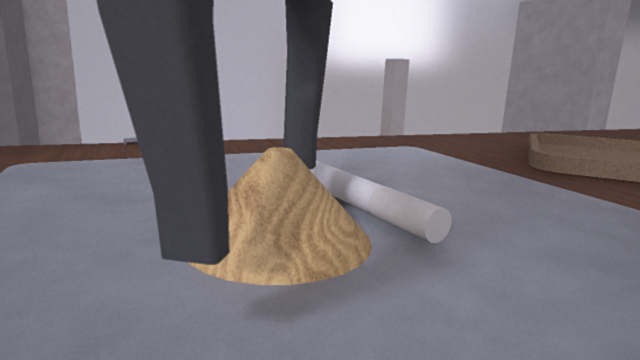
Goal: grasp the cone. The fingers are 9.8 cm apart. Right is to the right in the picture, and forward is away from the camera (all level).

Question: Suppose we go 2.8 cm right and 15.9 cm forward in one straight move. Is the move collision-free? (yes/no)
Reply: no
